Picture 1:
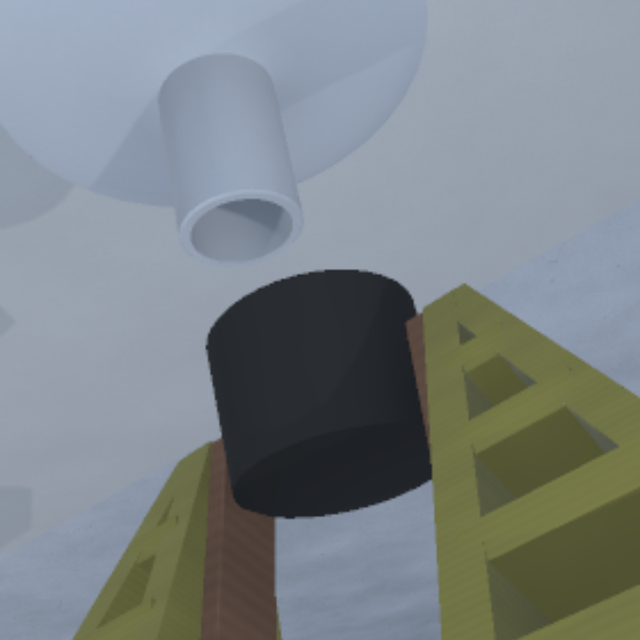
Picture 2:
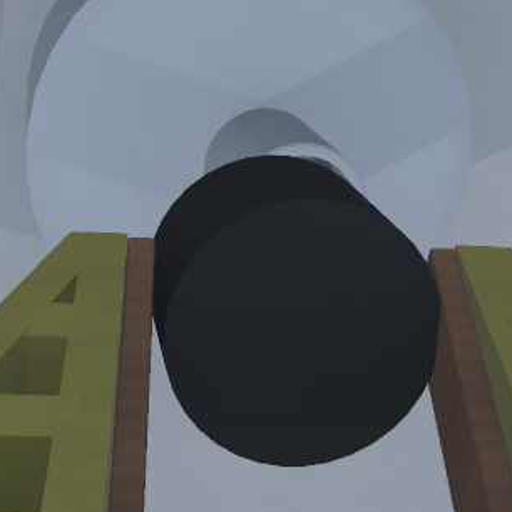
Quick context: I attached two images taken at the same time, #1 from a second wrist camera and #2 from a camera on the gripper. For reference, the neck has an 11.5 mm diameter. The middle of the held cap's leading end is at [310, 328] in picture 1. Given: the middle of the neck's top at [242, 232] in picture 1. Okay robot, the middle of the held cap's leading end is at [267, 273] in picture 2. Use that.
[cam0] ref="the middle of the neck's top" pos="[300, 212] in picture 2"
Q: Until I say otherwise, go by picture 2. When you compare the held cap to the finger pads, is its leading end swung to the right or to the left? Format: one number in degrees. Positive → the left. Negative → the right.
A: 6
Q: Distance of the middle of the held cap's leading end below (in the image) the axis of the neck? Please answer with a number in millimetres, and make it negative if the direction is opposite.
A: 0.7
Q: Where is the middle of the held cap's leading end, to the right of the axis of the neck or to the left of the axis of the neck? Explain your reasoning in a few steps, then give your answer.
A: Leading end at [267, 273], neck at [300, 212]
Gap along the axis ≈ 13.3 mm
Pushed straight on, it lands at [236, 223]
Its miss has a component of 64.1 px to the left
Scale that way ≈ 11.99 px/mm
Offset = 64.1 / 11.99 = 5.3 mm
=> Left
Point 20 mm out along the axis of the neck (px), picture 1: [279, 429]
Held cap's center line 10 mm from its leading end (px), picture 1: [336, 438]
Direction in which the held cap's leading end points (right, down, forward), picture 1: [-0.20, -0.87, 0.45]
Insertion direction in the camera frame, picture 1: [-0.18, -0.88, 0.45]
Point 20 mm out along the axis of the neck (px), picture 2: [366, 289]
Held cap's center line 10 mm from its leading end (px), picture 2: [295, 320]
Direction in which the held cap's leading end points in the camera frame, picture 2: [-0.16, -0.28, 0.95]
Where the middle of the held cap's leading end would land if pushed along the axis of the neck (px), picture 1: [282, 199]
